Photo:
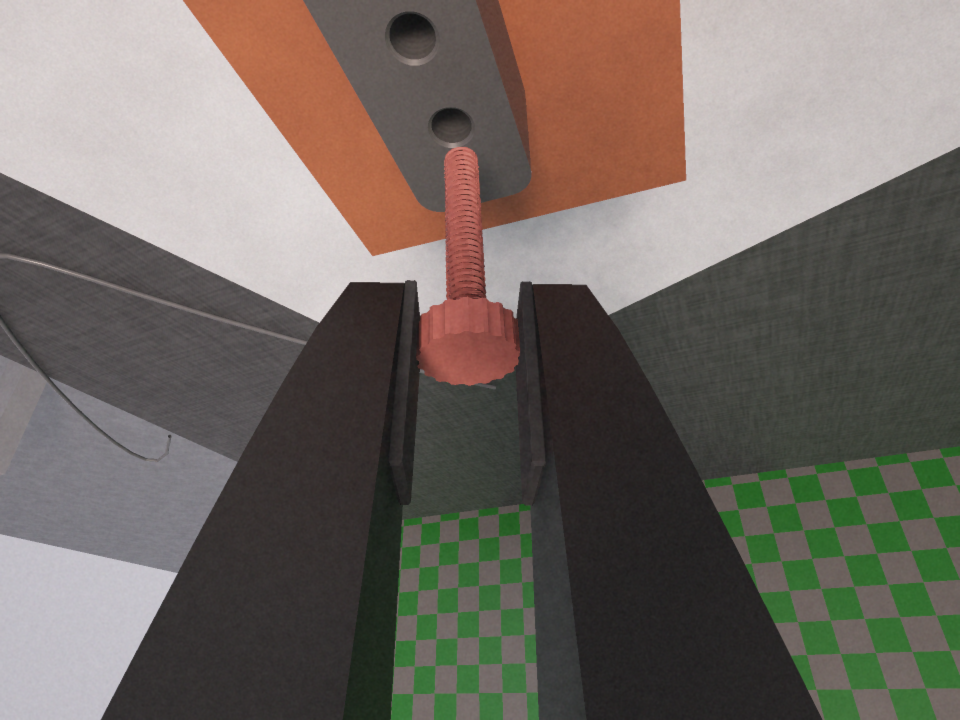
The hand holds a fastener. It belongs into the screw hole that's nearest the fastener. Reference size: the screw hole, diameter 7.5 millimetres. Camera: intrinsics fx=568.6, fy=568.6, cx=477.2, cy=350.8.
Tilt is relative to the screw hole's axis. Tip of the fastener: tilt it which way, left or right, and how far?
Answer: 2° to the right

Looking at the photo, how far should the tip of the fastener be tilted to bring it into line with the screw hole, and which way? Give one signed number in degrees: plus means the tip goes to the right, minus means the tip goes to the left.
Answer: 2°

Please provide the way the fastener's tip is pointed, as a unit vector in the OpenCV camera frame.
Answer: [-0.04, -0.85, 0.53]

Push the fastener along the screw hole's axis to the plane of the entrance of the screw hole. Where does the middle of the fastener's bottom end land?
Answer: [461, 122]

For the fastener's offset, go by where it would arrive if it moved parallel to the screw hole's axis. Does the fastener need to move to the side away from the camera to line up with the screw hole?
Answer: Yes

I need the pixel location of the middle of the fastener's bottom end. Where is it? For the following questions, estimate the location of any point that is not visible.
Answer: [461, 159]

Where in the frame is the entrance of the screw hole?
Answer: [451, 128]

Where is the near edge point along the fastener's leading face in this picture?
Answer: [461, 145]

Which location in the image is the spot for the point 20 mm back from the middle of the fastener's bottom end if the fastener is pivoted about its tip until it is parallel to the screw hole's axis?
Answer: [459, 246]

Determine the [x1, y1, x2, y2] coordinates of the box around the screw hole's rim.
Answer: [431, 110, 471, 145]

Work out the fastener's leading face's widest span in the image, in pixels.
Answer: 33

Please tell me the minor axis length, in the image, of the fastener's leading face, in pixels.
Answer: 27
